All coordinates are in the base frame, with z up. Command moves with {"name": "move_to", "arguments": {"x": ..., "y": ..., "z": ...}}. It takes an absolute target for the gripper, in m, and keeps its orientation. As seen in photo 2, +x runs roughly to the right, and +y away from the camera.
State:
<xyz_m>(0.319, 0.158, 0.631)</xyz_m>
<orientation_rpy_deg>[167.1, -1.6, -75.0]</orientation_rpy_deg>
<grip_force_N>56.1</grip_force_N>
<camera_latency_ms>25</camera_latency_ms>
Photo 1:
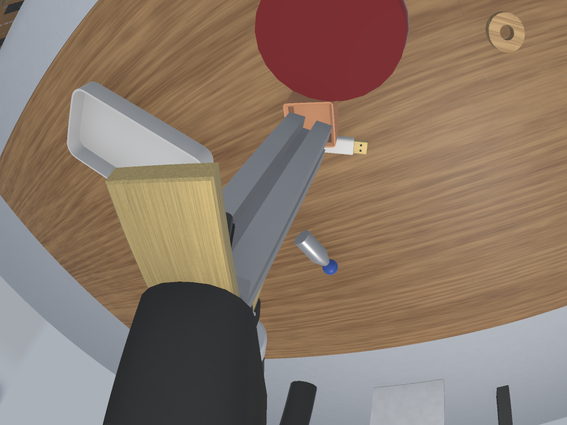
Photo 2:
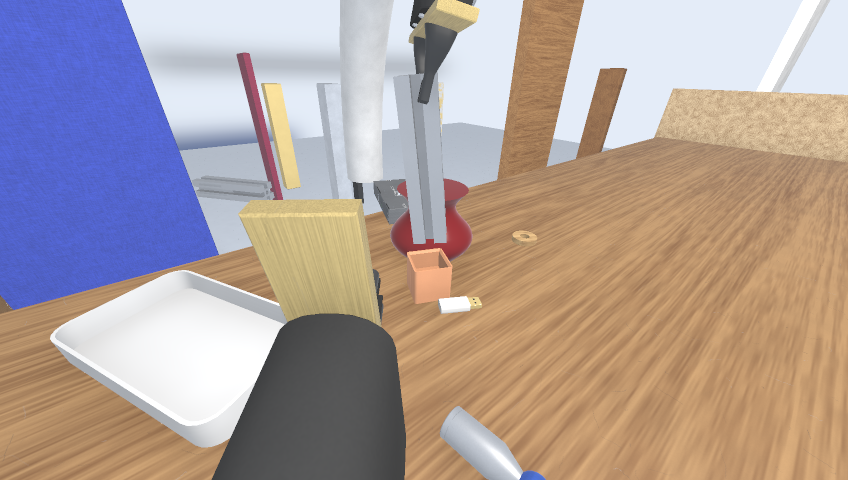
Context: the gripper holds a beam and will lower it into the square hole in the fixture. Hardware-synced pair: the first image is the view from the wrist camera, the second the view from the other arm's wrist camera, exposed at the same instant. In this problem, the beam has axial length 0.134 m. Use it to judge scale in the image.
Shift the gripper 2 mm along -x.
{"name": "move_to", "arguments": {"x": 0.317, "y": 0.158, "z": 0.631}}
